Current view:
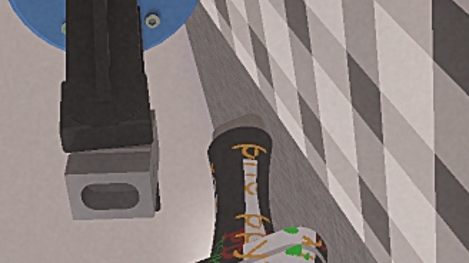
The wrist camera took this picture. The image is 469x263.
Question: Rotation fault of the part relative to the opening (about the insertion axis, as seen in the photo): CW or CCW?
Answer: CCW
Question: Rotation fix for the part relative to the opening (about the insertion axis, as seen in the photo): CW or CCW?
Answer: CW
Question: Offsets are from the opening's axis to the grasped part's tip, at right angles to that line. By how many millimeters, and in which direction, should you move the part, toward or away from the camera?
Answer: 21.4 mm away from the camera
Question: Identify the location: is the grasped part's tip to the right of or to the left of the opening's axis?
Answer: right
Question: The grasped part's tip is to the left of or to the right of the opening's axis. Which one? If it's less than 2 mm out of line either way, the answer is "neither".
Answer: right
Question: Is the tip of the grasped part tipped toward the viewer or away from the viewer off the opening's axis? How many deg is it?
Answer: 1° toward
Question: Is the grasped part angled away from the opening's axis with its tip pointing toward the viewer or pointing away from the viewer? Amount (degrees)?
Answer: 1° toward
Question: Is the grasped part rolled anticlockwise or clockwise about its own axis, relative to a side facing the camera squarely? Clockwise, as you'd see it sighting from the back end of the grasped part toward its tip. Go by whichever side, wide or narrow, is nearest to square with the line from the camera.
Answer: anticlockwise
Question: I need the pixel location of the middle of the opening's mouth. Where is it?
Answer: (110, 196)
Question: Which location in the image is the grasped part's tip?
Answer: (239, 129)
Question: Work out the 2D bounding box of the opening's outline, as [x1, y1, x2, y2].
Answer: [81, 182, 139, 210]
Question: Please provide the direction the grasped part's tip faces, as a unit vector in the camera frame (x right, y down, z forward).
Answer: [-0.02, -0.63, 0.78]
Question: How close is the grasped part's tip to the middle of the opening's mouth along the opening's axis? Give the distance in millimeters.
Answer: 2.3 mm
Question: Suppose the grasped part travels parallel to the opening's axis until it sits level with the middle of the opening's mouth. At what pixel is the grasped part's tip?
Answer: (238, 122)
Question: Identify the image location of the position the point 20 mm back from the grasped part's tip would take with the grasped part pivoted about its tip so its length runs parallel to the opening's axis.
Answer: (241, 195)
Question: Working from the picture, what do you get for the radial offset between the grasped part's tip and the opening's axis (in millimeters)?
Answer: 33.3
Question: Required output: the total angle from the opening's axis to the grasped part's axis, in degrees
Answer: 1
